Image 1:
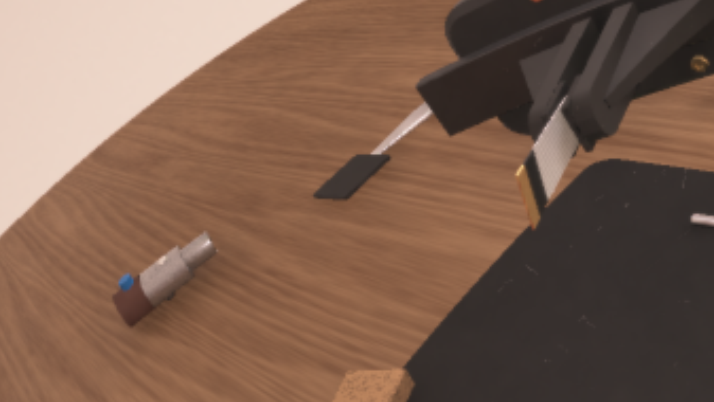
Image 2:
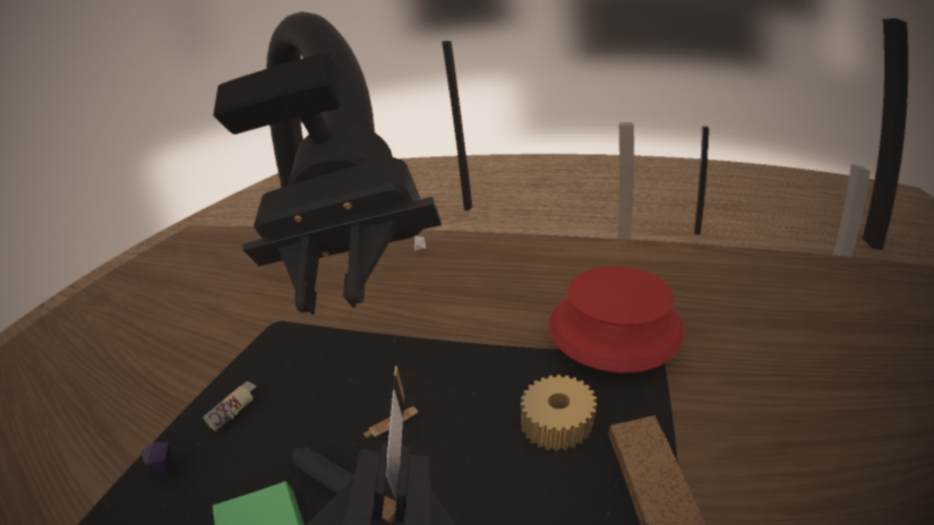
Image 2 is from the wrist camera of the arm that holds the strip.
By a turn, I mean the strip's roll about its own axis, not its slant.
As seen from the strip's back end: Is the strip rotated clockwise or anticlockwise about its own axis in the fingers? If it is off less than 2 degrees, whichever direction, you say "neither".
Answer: Anticlockwise
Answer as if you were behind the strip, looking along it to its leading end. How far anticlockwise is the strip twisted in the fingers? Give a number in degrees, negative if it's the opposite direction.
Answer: 15
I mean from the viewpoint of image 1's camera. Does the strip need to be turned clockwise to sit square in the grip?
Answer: No
